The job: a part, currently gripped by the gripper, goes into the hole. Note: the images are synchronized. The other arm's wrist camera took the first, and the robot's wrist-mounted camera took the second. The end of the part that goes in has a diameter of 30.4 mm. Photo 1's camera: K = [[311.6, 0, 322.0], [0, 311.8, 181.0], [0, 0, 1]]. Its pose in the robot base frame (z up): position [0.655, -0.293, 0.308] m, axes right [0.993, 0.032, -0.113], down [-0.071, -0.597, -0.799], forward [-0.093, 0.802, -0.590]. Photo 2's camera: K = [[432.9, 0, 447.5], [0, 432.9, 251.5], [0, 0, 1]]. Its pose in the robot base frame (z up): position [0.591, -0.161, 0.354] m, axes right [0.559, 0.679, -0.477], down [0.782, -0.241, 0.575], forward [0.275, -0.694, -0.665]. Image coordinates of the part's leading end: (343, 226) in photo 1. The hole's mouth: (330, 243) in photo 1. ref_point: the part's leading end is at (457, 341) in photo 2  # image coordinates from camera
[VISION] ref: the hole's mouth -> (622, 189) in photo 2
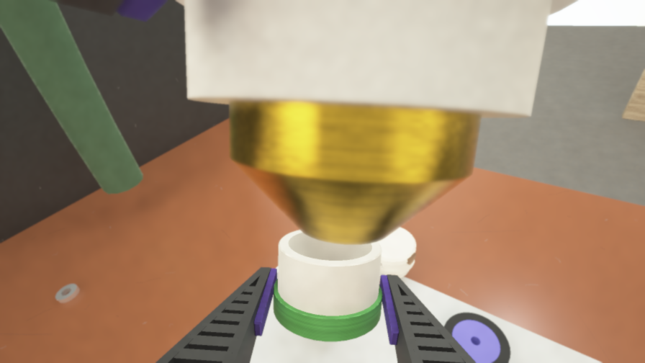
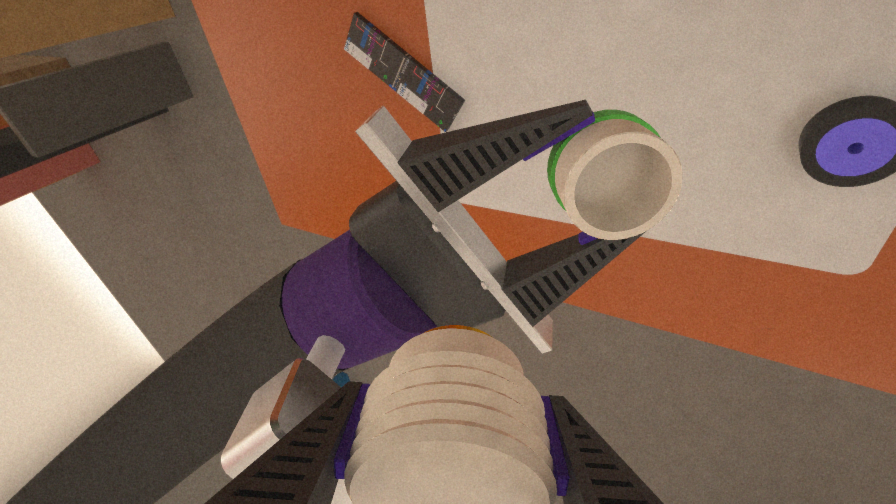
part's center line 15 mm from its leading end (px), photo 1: (350, 117)
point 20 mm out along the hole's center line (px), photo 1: (332, 189)
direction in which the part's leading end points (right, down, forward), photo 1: [-0.05, 0.98, 0.20]
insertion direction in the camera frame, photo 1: [-0.04, 0.99, 0.17]
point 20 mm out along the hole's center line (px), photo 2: (644, 216)
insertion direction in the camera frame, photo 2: [0.04, -0.50, 0.87]
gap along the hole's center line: 27.7 mm
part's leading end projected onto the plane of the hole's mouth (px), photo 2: (459, 291)
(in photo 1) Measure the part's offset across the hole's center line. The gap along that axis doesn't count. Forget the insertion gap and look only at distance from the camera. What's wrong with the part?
Too close to the camera.
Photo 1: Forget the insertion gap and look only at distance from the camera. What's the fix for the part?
Move it away from the camera.
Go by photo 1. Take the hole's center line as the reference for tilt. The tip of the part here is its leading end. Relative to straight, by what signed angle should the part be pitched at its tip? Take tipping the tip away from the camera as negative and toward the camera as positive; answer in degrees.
+2.1°
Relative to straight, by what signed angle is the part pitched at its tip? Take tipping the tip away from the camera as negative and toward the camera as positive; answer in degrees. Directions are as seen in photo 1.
-2.1°
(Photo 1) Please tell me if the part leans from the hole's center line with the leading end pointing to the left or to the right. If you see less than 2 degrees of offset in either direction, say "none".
none
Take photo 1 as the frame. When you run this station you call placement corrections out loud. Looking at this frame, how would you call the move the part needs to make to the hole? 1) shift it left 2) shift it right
1
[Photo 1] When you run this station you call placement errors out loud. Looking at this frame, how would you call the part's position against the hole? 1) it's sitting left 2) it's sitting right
2
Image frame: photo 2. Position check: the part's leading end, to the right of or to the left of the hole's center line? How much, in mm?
left, 63.0 mm
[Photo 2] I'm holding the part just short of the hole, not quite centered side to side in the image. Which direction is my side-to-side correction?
Rightward.
